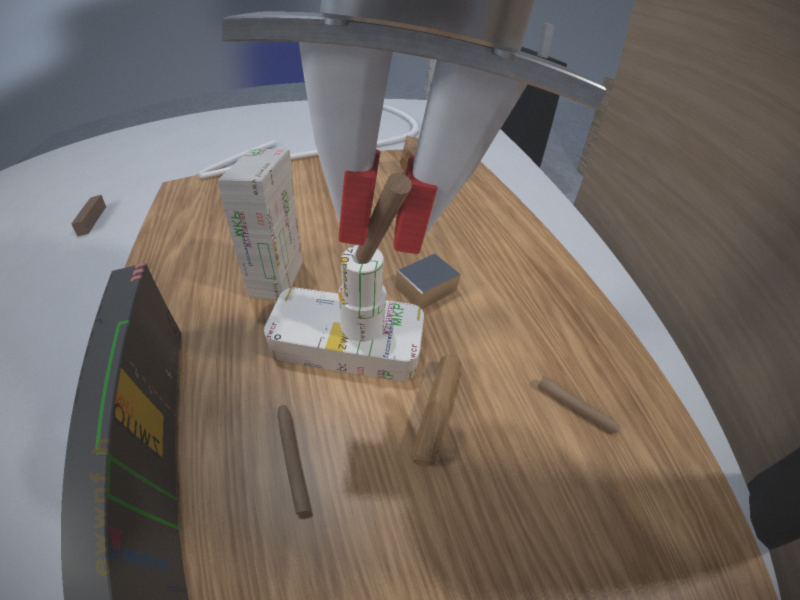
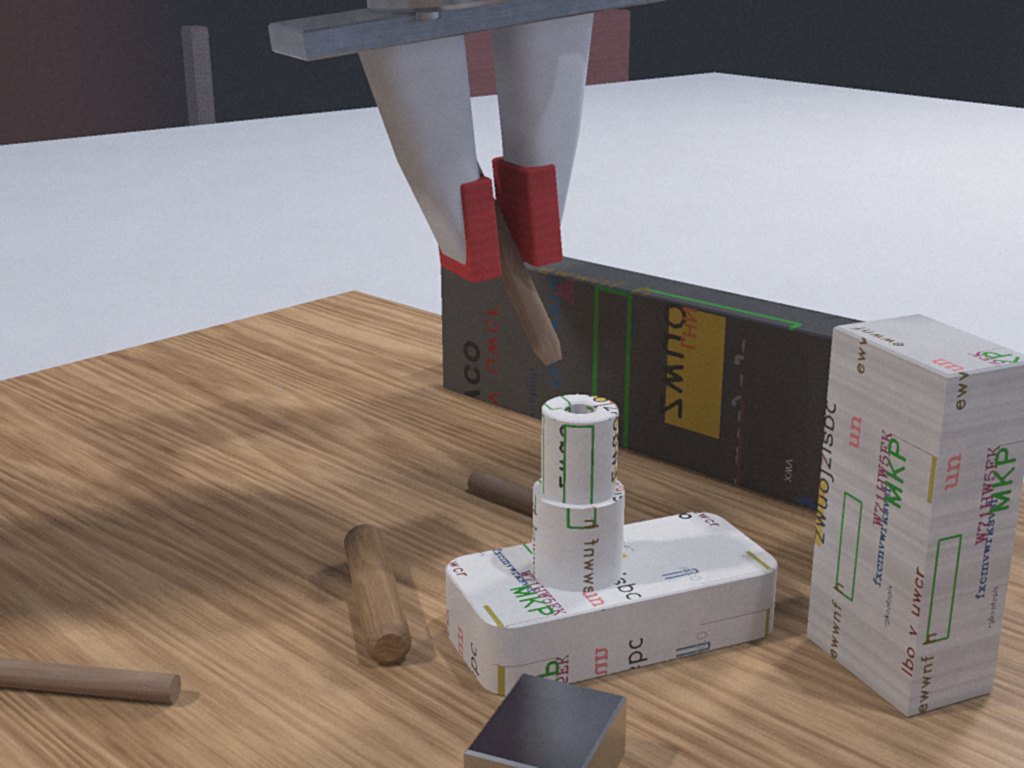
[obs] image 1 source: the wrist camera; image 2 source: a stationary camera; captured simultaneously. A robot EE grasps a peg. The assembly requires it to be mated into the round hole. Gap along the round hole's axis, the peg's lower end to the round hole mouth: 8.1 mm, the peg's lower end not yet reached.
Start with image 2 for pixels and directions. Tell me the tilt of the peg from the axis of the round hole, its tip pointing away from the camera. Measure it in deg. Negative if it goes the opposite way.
-17
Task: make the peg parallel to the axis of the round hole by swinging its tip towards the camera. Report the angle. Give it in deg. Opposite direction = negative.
-17
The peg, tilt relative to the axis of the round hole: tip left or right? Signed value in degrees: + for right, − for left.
+25
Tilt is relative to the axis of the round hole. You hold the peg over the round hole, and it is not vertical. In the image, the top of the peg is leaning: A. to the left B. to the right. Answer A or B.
A
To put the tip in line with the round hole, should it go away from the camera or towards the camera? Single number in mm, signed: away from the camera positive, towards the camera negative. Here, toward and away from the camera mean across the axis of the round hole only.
-8.3
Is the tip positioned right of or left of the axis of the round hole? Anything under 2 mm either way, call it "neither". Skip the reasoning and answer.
Left
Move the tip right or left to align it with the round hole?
Right
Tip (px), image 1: (362, 258)
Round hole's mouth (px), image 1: (362, 257)
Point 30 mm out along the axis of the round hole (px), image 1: (362, 193)
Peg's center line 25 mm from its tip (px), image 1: (376, 228)
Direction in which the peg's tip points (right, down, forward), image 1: [-0.27, 0.26, 0.93]
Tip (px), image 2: (553, 362)
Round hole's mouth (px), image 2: (580, 407)
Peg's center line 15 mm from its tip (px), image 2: (527, 304)
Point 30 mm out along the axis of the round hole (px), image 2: (582, 281)
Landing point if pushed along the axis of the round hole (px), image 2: (553, 394)
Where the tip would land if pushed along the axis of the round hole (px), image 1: (362, 274)
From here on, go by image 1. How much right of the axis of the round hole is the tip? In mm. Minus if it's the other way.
0.0
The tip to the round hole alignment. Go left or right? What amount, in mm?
0.0 mm
